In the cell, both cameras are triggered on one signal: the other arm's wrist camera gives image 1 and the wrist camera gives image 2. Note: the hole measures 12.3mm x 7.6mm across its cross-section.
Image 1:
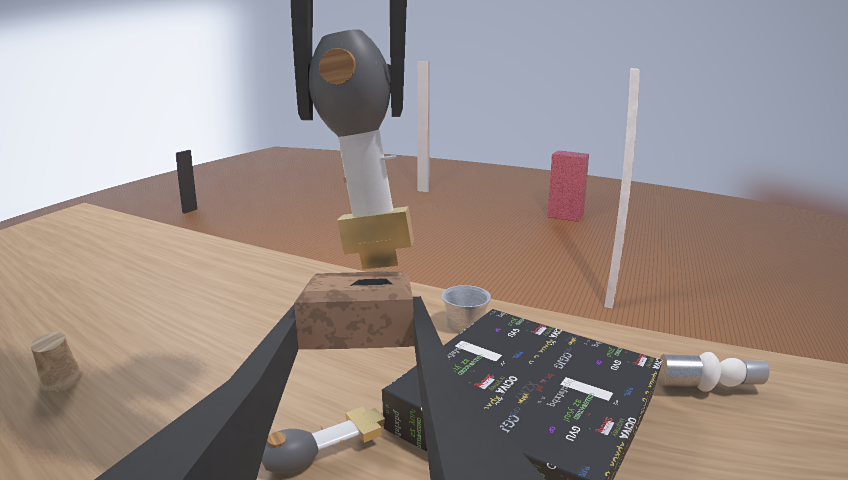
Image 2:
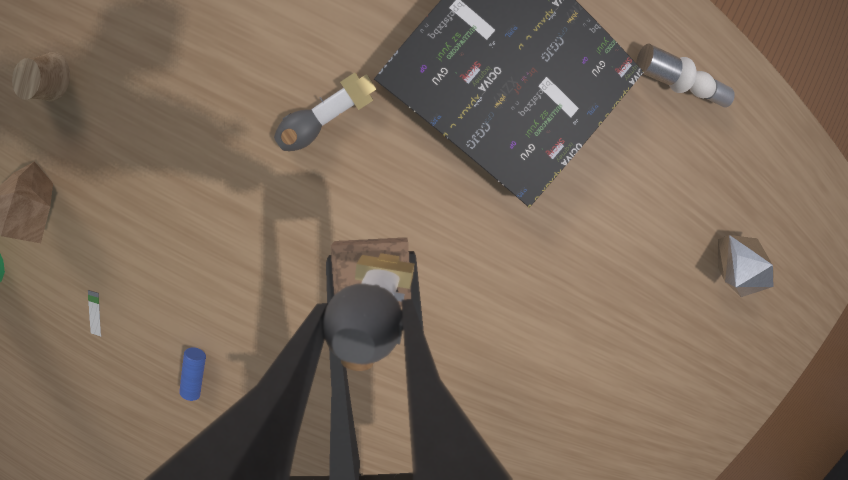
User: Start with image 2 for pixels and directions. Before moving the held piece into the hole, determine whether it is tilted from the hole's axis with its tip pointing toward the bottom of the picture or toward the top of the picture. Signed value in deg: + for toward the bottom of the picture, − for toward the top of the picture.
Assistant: -8.0

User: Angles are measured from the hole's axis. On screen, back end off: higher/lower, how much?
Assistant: Lower, 8.0°

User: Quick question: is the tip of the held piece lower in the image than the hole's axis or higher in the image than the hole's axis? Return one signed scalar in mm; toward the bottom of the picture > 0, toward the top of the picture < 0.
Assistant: -9.6

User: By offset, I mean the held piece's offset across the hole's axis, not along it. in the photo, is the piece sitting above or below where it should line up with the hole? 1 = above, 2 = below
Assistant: 1

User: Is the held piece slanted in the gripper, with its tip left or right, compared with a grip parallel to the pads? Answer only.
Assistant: right

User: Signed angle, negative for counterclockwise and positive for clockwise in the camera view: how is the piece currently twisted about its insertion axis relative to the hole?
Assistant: 11.0°

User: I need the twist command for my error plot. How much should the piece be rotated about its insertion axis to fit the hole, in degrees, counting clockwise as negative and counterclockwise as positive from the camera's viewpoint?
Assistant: 11.0°

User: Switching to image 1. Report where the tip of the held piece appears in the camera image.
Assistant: [382, 264]

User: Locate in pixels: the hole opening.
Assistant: [371, 281]

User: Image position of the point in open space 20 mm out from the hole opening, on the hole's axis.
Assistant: [369, 212]

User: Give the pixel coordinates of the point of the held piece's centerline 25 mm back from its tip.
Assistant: [367, 184]

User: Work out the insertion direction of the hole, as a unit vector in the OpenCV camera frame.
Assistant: [0.02, 0.99, 0.15]

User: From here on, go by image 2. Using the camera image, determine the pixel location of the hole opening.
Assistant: [383, 283]

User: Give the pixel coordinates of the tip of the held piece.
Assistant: [389, 262]

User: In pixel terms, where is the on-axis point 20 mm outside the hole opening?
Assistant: [381, 296]

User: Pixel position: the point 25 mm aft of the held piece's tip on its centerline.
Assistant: [379, 285]

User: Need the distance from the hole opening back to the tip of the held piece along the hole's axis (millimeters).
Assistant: 3.3 mm

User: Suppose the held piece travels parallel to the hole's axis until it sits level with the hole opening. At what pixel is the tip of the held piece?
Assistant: [389, 260]

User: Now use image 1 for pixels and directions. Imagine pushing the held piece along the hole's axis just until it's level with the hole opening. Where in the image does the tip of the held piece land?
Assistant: [382, 274]

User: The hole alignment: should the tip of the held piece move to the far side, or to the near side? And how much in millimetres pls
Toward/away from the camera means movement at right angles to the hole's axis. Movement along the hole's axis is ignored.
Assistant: near side, 9.3 mm
